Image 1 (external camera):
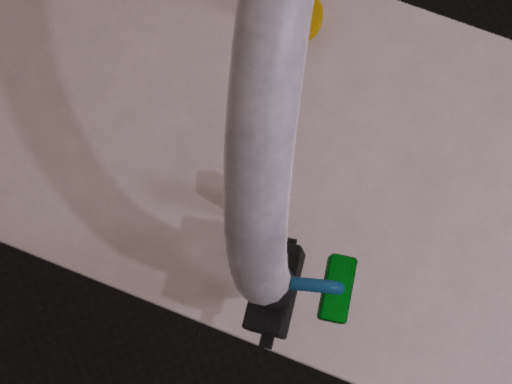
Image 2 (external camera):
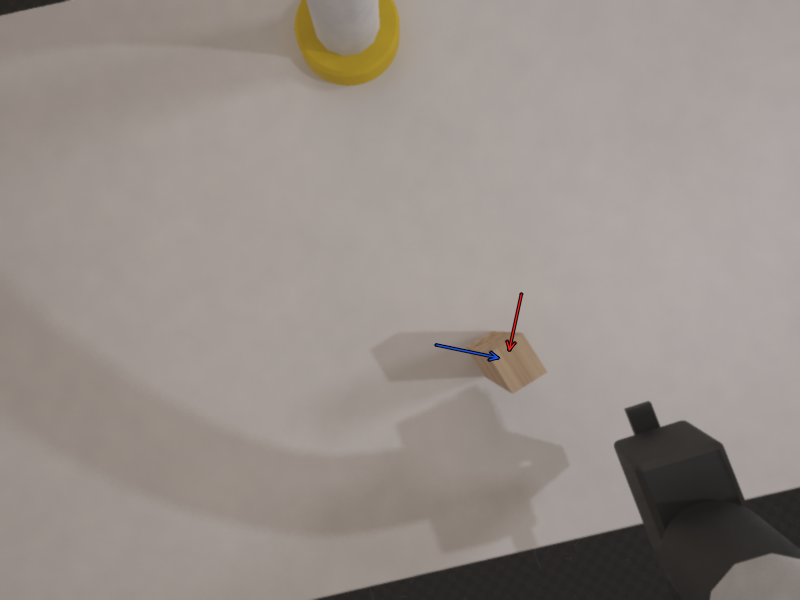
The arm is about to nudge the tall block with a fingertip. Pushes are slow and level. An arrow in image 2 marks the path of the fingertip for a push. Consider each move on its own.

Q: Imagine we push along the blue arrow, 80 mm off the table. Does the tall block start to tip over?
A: Yes.

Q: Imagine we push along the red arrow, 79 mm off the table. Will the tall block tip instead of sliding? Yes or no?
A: Yes
